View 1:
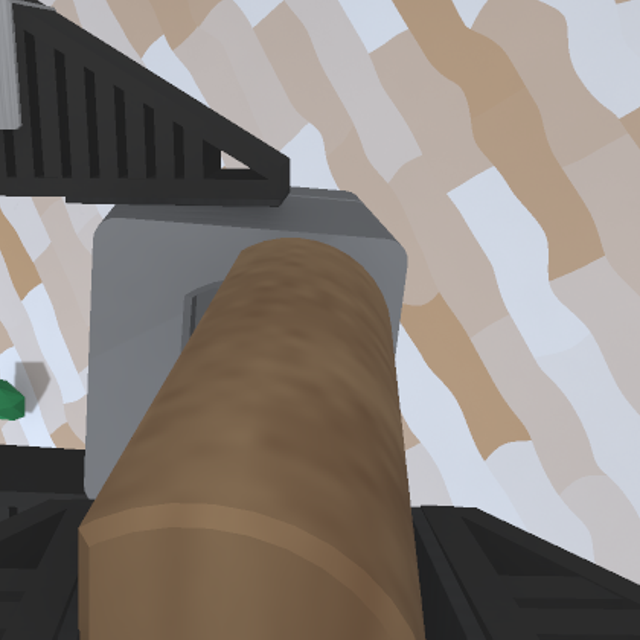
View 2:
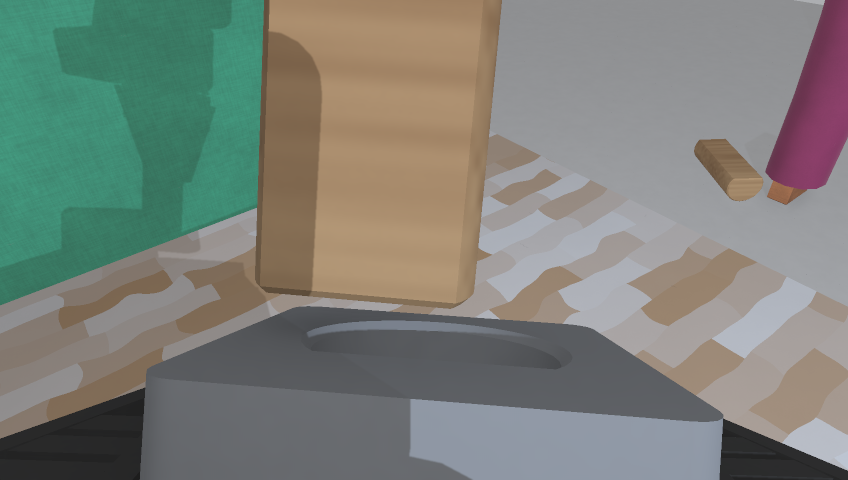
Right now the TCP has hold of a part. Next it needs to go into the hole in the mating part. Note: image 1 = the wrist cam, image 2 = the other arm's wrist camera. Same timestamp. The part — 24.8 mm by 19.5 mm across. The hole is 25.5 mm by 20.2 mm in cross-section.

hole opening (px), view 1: (241, 377)
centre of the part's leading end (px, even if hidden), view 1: (293, 331)
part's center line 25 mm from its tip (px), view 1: (273, 414)
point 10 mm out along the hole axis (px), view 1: (242, 407)
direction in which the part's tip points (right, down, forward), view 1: [0.09, -0.26, 0.96]
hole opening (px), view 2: (436, 342)
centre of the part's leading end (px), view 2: (366, 286)
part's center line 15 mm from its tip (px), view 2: (375, 156)
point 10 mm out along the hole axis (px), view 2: (442, 246)
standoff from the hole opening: 4.7 mm
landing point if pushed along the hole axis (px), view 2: (364, 327)
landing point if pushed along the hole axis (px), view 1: (290, 319)
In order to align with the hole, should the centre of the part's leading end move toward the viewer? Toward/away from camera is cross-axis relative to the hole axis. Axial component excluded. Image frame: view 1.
no
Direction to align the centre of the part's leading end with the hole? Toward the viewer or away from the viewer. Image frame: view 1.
away
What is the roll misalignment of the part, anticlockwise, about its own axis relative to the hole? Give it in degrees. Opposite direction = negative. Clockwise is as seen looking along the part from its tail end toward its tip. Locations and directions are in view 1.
2
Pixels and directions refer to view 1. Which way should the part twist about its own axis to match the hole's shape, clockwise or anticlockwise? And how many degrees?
clockwise, 2°
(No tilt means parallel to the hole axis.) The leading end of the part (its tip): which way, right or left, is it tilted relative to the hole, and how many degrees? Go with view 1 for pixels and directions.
Right, 9°
